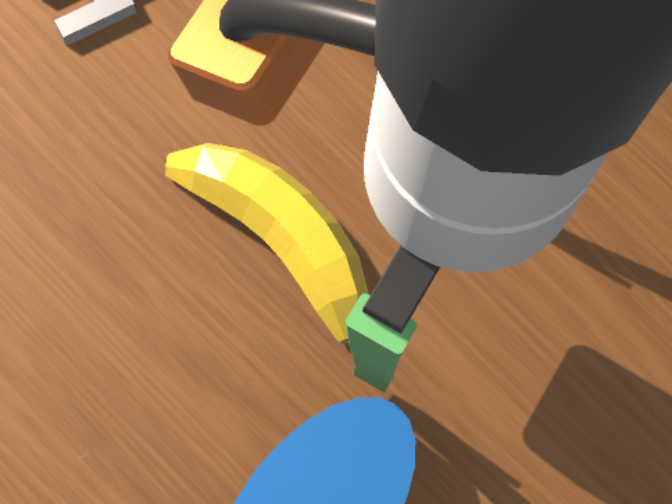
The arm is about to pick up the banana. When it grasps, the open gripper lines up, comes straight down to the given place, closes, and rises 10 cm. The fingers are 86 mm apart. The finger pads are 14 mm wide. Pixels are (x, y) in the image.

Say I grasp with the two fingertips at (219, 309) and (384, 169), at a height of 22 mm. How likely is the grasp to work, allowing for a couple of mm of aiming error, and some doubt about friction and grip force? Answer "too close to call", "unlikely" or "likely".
too close to call
